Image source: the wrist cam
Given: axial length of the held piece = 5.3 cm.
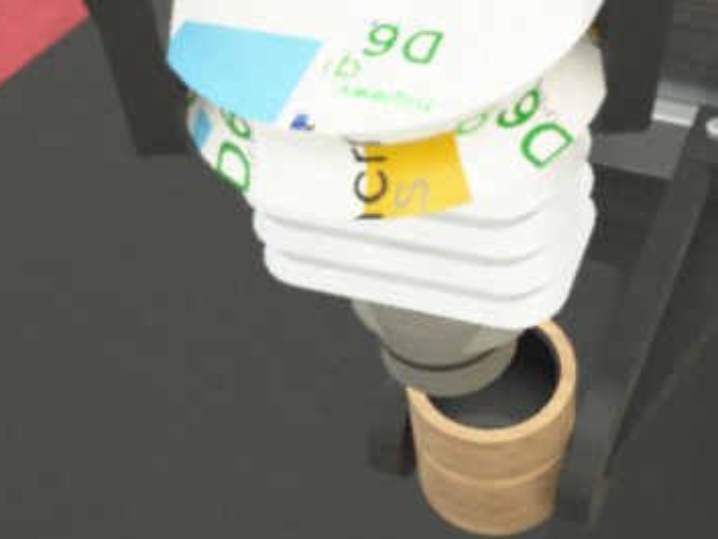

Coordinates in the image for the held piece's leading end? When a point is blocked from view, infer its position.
(449, 343)
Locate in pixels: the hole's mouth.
(490, 368)
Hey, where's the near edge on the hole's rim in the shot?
(495, 425)
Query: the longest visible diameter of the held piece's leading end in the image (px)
129 px
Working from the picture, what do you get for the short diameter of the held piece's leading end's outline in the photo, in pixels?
101 px
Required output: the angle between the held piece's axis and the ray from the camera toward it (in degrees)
38°
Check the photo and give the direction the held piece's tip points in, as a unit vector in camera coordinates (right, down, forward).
[0.13, 0.68, 0.72]
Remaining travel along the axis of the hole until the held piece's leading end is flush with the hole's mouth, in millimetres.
11.4 mm
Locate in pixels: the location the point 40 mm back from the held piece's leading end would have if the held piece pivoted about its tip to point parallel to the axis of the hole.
(425, 91)
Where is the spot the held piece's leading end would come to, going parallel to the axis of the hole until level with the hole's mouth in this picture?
(455, 398)
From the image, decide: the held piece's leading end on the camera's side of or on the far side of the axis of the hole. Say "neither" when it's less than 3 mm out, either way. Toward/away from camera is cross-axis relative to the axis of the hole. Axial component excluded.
camera's side
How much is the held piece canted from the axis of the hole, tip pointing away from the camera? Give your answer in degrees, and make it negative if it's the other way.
-2
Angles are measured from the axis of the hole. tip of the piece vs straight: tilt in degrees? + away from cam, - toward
-2°
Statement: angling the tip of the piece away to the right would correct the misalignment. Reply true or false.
false
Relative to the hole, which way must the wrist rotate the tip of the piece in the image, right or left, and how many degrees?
Left, 3 degrees
